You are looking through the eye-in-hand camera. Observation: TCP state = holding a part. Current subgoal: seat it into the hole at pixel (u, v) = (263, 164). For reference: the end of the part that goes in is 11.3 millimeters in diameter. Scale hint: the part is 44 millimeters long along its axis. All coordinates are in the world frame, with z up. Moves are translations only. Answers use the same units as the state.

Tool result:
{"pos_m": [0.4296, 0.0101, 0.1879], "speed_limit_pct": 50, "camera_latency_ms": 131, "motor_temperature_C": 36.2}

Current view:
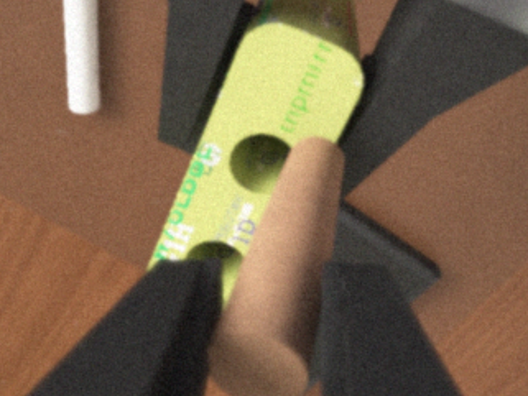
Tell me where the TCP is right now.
[0.4296, 0.0101, 0.1879]
